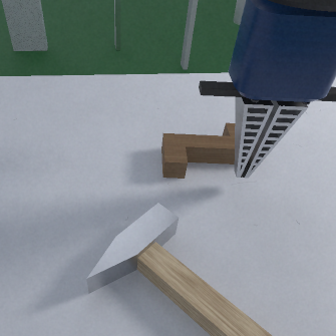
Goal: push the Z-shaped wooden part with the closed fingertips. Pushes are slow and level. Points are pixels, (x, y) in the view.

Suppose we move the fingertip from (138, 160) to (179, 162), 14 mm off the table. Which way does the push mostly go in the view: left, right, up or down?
right

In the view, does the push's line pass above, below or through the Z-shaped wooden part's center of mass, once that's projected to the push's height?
Below it

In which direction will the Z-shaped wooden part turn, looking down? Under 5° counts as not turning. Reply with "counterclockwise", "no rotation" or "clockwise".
counterclockwise
